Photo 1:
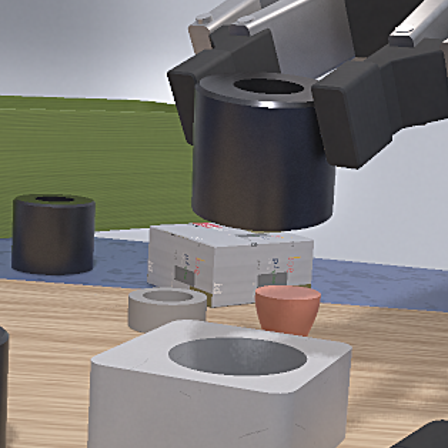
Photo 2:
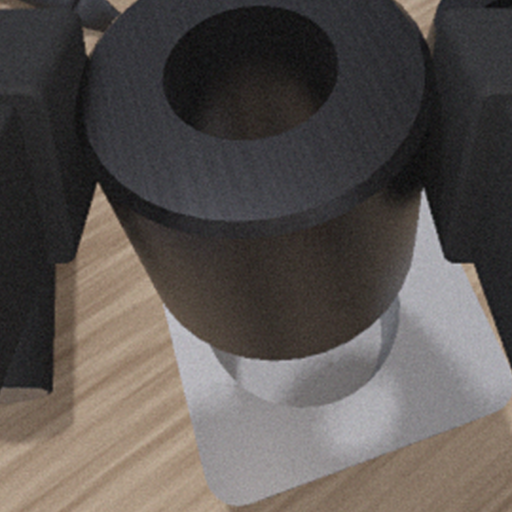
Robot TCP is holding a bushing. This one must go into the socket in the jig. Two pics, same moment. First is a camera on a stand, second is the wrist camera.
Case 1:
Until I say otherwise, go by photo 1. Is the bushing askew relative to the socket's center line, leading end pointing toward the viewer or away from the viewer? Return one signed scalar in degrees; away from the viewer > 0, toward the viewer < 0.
10.5

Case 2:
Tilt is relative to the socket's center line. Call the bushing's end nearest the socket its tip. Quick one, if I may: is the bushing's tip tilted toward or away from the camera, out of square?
Away

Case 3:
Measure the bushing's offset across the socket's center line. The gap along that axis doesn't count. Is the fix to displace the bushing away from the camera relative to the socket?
Yes

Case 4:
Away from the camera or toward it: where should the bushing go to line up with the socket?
Away from it

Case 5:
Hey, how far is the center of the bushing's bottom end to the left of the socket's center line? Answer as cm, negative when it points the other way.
-0.4

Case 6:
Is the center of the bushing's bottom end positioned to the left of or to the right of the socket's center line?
right
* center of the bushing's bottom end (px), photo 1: (262, 207)
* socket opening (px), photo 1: (238, 355)
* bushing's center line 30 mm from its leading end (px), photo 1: (268, 86)
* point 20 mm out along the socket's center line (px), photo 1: (243, 277)
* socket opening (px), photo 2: (300, 298)
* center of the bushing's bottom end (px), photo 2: (277, 222)
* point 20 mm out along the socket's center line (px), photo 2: (306, 264)
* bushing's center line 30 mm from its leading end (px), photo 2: (249, 68)
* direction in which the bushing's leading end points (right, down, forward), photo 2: [0.11, 0.64, 0.76]
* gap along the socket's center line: 3.8 cm
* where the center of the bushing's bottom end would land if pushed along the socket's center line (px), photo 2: (273, 299)
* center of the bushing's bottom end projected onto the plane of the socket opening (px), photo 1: (253, 359)
